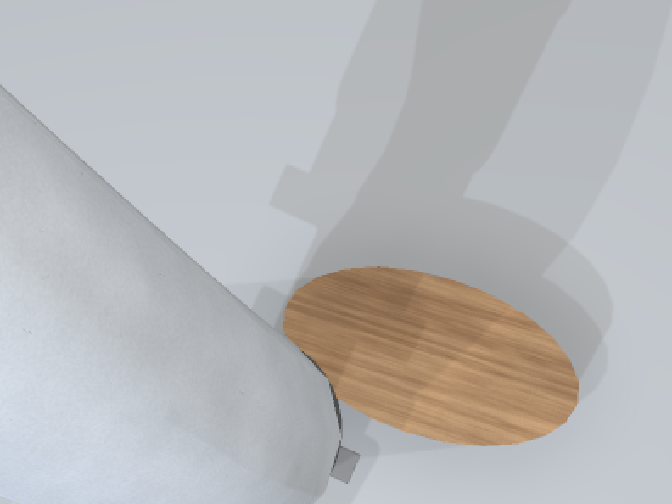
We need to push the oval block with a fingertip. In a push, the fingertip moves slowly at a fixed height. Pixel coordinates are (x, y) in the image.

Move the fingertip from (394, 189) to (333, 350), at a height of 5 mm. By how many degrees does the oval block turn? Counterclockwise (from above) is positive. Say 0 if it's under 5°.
34
